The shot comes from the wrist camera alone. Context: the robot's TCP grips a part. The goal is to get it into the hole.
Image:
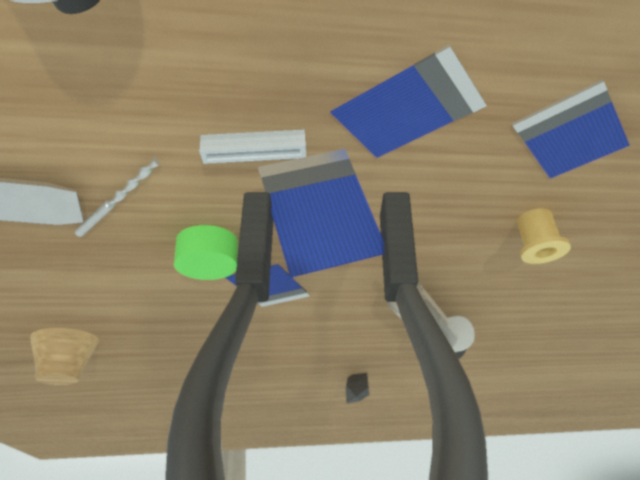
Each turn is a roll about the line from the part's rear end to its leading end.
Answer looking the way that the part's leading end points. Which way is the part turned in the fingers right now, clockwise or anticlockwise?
Clockwise

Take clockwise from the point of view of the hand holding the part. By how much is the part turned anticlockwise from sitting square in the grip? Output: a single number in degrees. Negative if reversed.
-2
